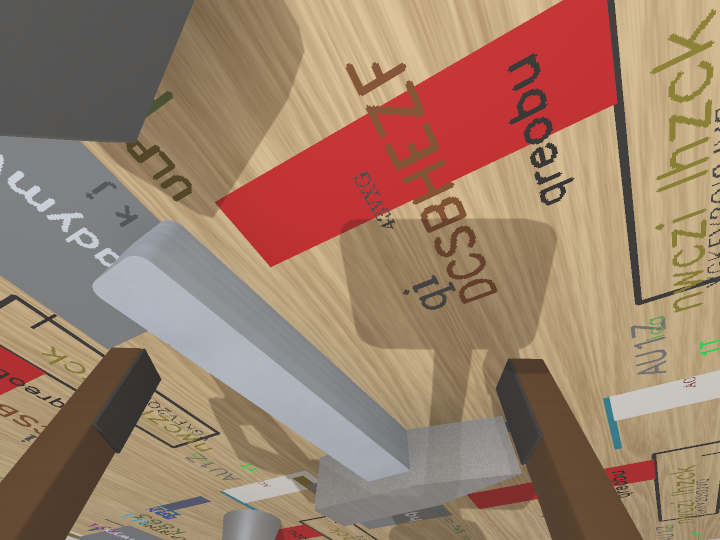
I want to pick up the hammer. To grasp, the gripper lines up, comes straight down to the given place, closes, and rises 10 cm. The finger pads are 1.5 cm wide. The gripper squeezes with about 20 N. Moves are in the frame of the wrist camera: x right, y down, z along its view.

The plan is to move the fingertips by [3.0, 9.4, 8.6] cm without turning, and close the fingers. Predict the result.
It slips out as the fingers close.
